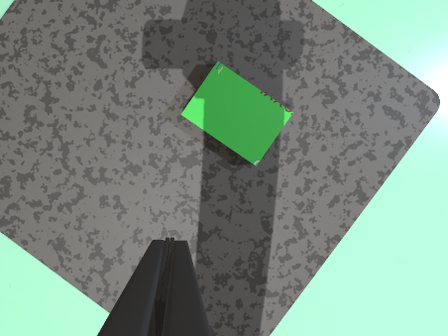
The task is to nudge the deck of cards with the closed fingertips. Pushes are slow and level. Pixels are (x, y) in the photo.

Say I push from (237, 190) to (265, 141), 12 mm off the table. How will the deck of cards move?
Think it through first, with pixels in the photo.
In the photo, it goes mostly up.
The center of mass is at (235, 113).
The push's line passes right of the center of mass.
Pushing up, right of the center of mass, turns it counterclockwise.
Answer: It slides, and turns counterclockwise by about 25° (seen from above).
